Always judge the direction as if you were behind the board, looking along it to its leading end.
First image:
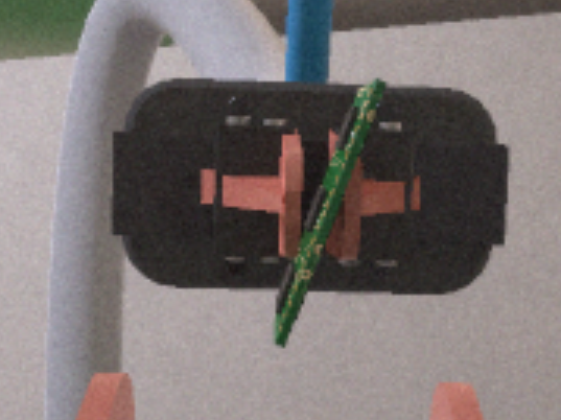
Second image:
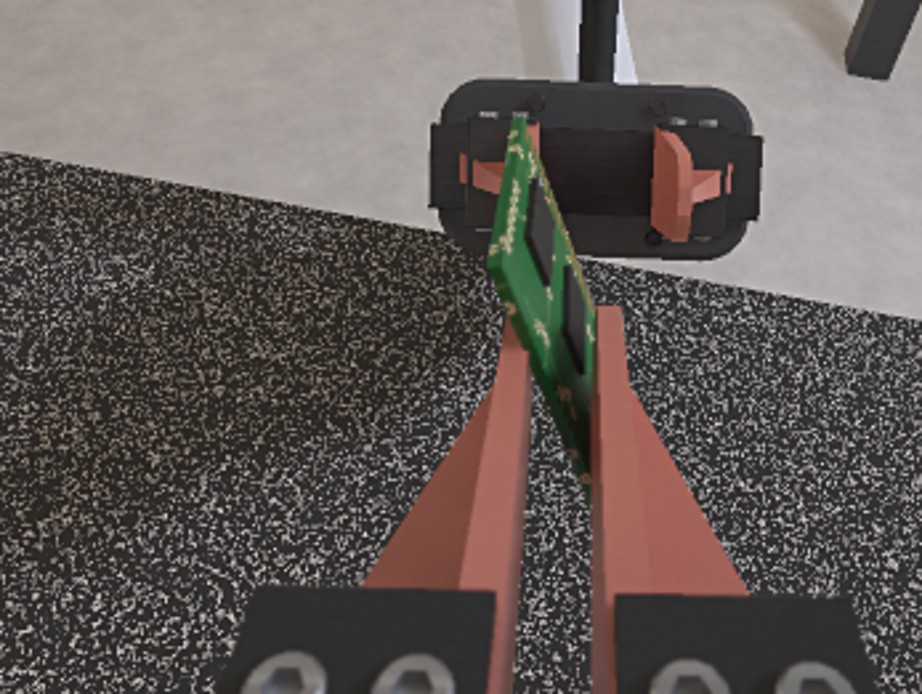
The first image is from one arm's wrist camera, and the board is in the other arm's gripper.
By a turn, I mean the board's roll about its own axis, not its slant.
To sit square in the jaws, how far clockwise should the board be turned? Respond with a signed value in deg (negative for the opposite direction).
19
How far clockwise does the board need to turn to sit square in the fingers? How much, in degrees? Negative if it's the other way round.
19
